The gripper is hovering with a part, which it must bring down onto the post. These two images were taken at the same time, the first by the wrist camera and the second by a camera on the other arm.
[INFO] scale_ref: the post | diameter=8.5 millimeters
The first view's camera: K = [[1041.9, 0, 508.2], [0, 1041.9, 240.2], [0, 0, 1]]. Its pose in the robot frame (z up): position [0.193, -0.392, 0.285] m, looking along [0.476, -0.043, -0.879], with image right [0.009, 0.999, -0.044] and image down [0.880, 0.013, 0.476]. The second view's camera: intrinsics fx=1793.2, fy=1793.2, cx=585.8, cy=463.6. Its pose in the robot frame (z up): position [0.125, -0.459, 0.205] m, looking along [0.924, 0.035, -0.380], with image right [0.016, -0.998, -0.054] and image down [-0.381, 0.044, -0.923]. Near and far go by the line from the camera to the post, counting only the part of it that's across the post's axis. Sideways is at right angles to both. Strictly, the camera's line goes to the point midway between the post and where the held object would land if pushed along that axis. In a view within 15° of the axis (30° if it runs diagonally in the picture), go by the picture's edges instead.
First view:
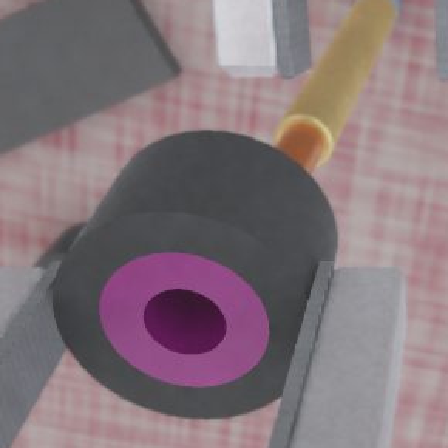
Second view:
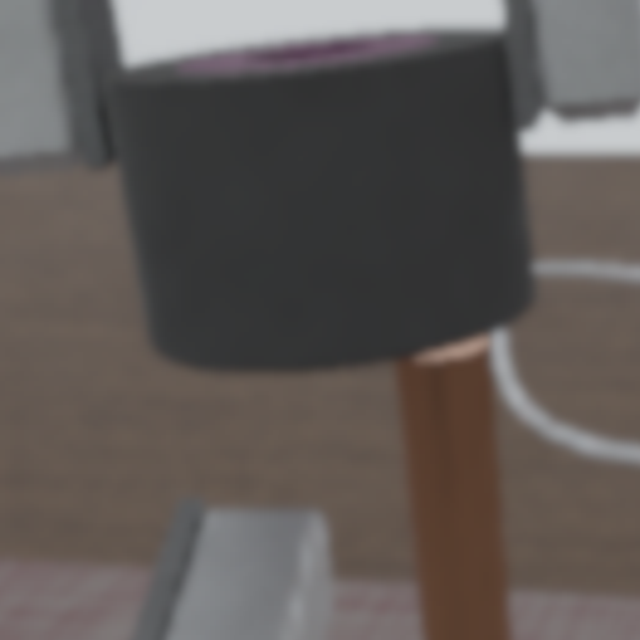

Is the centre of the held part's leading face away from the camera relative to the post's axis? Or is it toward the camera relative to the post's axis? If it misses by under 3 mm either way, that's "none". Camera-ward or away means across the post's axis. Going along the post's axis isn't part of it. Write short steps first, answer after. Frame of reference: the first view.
The first view: leading end at (225, 228), post at (217, 298)
The second view: leading end at (346, 323), post at (441, 342)
Let g be the gap along the axis, d the offset away from the first view's camera, and s the offset to the right in the first view
s ≈ -3.7 mm
In the first view it looks -8.7 mm out along the axis: 0.59 g + 0.81 d + 0.02 s = -8.7
In the second view it looks 2.1 mm out along the axis: 0.95 g + 0.24 d + 0.2 s = 2.1
Solving: g = 7.0 mm, d = -15.7 mm
Answer: toward

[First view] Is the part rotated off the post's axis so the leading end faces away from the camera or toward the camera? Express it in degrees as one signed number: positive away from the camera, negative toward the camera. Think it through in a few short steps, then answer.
If it were straight, the part would be seen about 33° from end-on
It's seen about 35° from end-on
Its back end leans 35 - 33 = 2° away from the camera, so its leading end points toward the camera
Answer: -2
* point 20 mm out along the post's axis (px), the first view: (172, 378)
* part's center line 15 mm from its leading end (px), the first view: (197, 293)
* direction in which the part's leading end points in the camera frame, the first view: [0.00, -0.54, 0.84]
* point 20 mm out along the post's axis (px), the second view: (420, 114)
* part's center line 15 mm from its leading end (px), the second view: (319, 130)
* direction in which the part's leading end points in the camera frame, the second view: [0.10, 0.95, 0.31]
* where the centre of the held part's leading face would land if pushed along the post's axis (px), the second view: (355, 406)
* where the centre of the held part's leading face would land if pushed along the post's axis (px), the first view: (239, 205)

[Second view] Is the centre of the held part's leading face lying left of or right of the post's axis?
left

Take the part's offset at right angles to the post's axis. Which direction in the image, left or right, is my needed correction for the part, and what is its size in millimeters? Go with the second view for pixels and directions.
Right, 7.6 mm

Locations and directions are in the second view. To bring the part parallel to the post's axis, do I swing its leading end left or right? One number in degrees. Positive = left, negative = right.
2

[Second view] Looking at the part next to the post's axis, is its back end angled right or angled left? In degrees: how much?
left, 2°
